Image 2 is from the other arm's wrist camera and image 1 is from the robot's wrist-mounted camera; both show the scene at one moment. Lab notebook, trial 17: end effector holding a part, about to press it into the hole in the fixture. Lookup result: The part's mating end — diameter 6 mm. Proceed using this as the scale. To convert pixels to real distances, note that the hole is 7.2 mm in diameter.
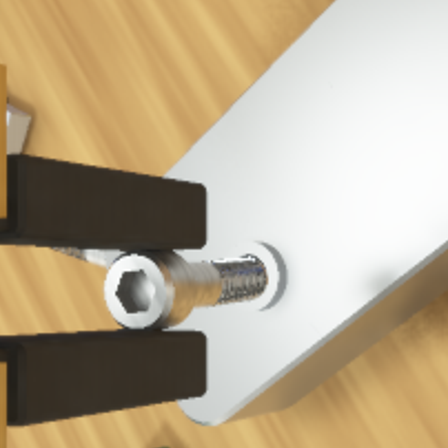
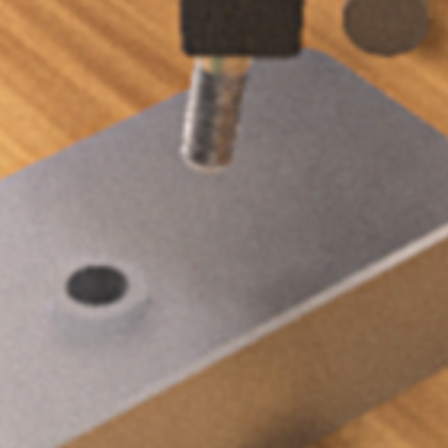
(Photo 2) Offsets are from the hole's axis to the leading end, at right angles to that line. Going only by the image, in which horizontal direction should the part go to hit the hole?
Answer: Leftward
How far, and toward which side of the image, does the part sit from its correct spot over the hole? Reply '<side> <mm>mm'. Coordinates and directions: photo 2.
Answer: right 12.7mm
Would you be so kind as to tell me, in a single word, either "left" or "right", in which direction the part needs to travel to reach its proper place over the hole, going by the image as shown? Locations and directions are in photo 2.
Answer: left
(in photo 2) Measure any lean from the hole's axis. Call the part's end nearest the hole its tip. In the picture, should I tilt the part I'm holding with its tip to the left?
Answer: No
